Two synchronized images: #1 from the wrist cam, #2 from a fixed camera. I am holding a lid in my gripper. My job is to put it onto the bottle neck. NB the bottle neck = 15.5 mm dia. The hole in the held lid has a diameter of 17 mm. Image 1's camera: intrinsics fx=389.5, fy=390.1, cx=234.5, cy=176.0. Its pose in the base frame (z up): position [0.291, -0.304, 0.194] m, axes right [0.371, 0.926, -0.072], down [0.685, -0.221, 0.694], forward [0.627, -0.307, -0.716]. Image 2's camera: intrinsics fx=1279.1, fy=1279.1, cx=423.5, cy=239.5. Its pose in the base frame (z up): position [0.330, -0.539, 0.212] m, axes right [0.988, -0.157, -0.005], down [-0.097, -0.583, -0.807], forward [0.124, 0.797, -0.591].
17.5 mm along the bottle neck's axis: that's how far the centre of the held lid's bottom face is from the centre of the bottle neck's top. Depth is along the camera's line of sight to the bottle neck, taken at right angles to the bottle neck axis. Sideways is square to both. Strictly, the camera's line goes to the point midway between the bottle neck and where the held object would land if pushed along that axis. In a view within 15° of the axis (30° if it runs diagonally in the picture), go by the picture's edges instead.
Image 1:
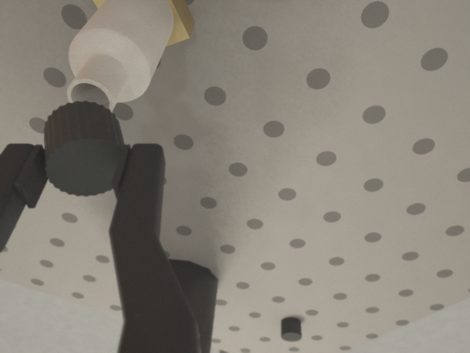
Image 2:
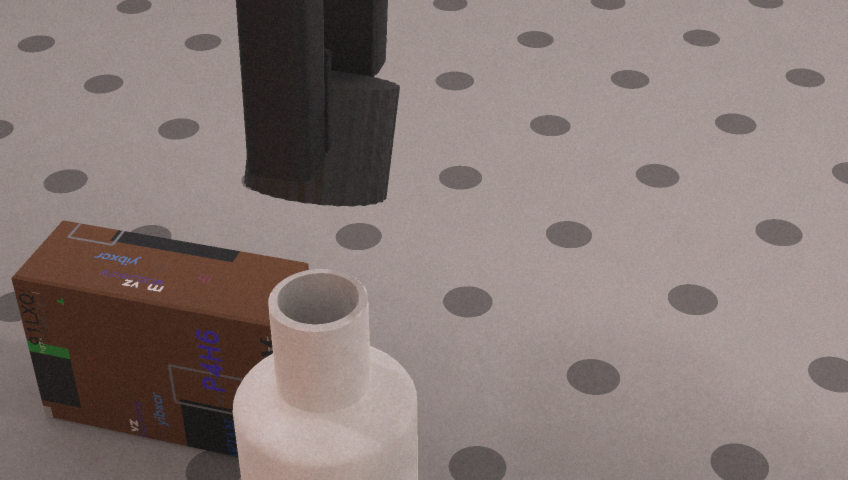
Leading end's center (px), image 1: [83, 131]
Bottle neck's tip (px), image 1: [90, 99]
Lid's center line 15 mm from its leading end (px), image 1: [88, 164]
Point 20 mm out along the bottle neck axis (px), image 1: [67, 137]
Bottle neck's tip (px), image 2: [318, 298]
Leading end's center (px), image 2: [315, 189]
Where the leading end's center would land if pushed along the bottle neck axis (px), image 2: [321, 281]
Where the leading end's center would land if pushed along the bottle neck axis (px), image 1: [102, 98]
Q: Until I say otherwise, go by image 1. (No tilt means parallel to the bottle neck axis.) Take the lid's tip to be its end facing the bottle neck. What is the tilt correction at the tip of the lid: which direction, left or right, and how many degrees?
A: Right, 20°
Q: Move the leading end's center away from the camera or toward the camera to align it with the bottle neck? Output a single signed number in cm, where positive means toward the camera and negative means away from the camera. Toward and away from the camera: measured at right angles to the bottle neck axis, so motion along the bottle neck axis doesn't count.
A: -0.30
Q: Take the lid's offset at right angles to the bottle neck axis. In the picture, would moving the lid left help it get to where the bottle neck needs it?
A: Yes
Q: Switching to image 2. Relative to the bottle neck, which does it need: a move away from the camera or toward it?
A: toward
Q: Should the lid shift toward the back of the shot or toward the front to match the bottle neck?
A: Toward the front
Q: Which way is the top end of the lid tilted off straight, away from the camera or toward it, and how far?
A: Away from the camera, 22 degrees
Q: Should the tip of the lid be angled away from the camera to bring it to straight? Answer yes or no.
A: yes
